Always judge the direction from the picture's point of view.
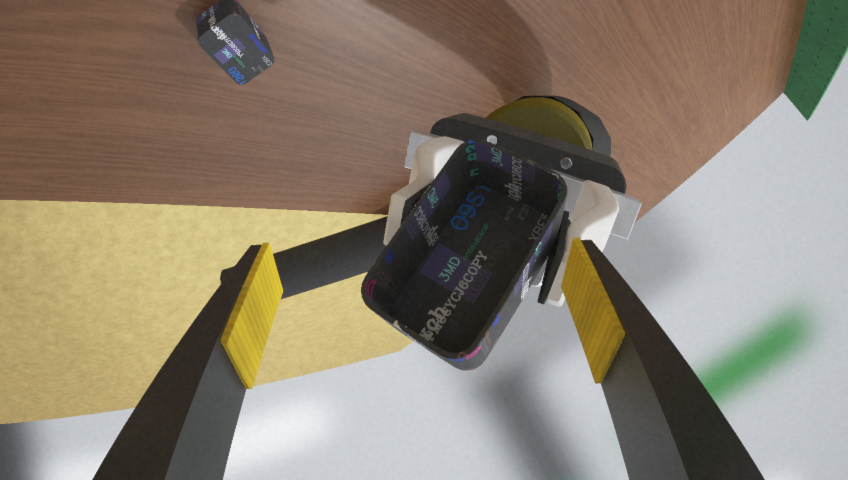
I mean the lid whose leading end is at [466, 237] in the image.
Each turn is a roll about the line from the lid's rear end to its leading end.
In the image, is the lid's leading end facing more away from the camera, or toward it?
Toward

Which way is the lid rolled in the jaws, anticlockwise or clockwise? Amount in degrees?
Clockwise, 11°
